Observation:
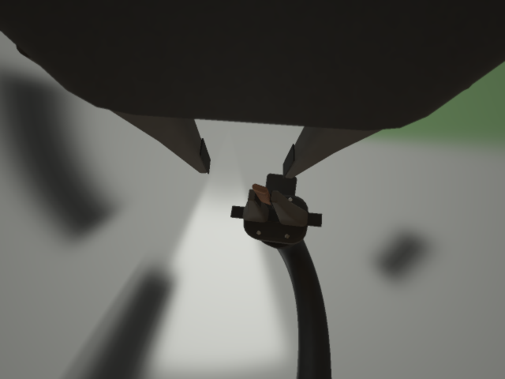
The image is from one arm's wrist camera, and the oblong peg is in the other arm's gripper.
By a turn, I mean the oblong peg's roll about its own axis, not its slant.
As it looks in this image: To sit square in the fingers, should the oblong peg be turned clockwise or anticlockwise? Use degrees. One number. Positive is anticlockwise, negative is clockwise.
15
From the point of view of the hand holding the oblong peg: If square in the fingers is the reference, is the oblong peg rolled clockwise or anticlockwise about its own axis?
anticlockwise
